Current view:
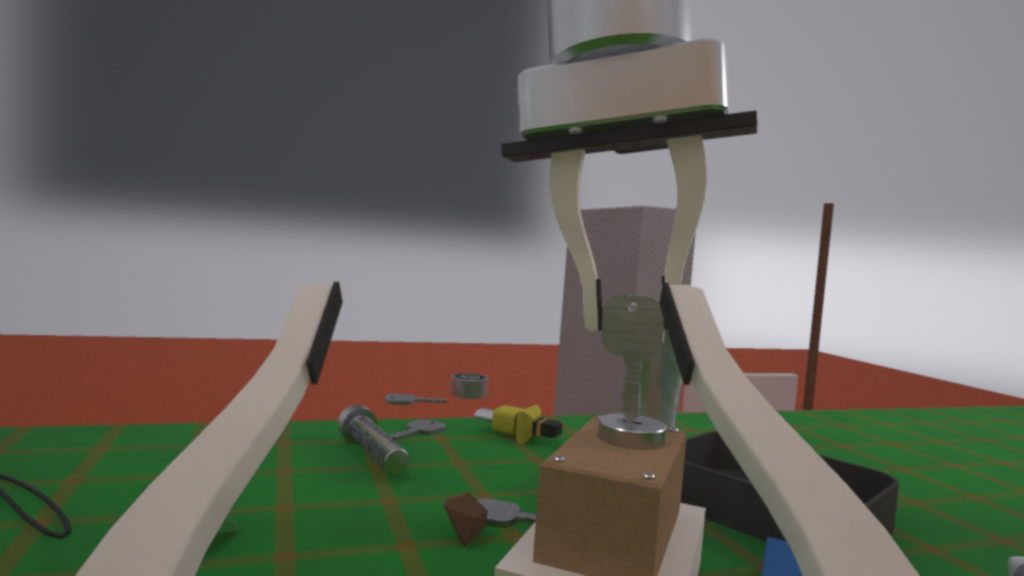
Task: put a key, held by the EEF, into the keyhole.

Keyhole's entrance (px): [632, 422]
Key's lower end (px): [629, 422]
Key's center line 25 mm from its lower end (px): [631, 363]
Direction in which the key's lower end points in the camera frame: [-0.03, 1.00, 0.03]
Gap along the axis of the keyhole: 0.9 mm
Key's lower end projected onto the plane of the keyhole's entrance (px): [628, 424]
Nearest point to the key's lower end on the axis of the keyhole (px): [632, 420]

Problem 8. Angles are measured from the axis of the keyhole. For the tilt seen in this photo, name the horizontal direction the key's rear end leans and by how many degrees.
Left, 3°

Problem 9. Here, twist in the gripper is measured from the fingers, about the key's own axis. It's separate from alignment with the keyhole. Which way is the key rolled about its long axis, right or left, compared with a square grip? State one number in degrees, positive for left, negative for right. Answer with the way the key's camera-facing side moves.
0
